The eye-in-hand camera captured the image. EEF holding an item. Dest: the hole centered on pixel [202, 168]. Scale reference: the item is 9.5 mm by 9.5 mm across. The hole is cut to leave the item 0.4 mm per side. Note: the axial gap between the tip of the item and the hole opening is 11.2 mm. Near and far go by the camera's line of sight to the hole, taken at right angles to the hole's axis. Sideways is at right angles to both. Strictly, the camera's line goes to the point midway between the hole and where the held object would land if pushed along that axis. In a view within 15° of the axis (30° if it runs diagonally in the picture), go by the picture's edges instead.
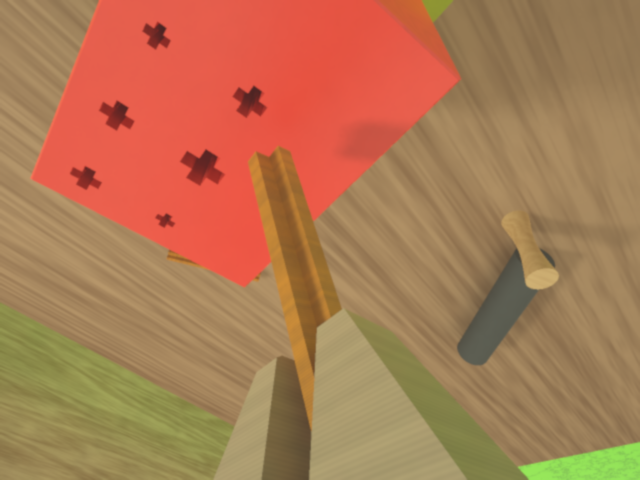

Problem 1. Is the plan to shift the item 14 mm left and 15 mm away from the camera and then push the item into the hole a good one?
Not yet. Swing the item's back end 19° left and 3° towards the camera, pivoting on its leading end. Then make that move, and push it straight in.
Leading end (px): (271, 164)
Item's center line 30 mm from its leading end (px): (304, 284)
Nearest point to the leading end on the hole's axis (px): (191, 196)
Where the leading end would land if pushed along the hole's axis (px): (276, 137)
